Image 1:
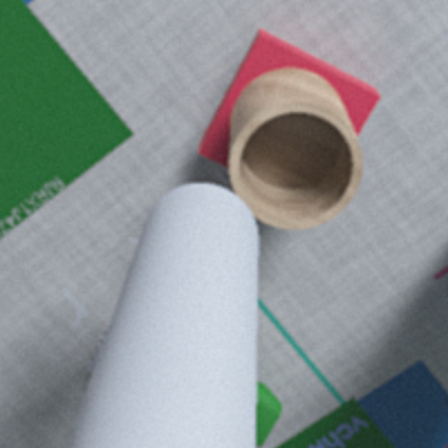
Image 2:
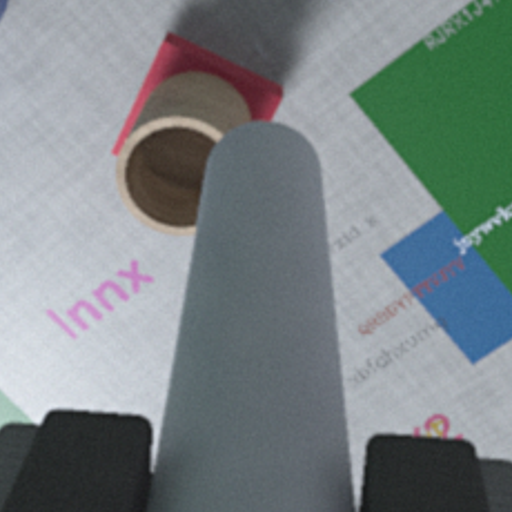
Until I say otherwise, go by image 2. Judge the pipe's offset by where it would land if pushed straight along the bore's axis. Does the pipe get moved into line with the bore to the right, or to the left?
left

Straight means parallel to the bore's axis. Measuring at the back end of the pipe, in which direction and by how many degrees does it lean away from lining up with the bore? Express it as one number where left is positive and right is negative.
-2°

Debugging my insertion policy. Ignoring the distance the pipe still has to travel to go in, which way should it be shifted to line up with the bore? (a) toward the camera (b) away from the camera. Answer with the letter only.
b
